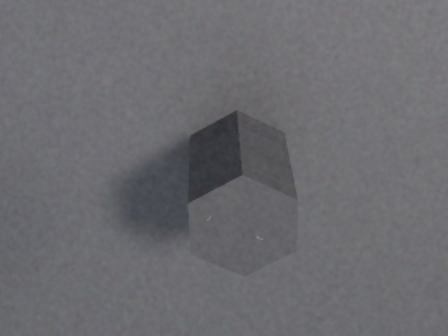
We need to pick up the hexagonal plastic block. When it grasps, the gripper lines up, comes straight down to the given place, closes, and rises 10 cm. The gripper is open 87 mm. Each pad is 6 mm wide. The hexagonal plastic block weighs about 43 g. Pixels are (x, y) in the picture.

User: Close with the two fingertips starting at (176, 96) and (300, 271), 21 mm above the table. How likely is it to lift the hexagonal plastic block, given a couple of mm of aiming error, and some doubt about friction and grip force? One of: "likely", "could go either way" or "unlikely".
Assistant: likely
